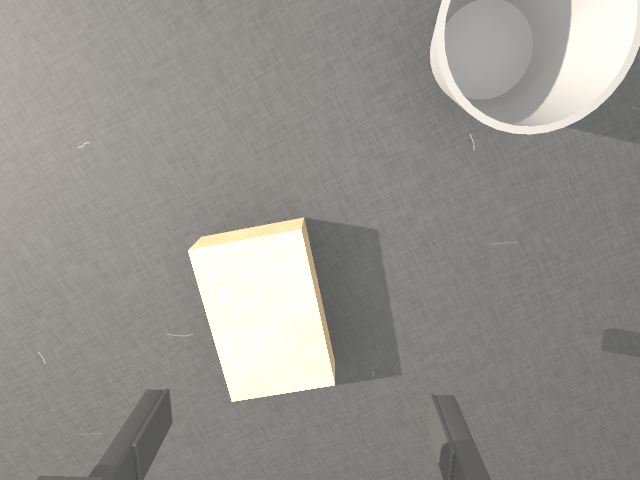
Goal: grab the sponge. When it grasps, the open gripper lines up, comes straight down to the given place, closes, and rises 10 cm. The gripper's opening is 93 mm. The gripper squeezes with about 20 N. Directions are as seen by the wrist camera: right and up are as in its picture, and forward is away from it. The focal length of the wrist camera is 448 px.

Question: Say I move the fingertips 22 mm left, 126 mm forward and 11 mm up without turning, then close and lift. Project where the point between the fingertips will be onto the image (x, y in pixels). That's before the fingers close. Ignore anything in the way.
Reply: (273, 317)

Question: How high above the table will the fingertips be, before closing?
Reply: 20 mm

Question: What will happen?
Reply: It's held firmly, and lifts cleanly.

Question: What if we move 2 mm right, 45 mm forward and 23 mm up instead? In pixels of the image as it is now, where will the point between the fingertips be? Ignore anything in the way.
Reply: (307, 321)

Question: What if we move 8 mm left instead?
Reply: (278, 408)
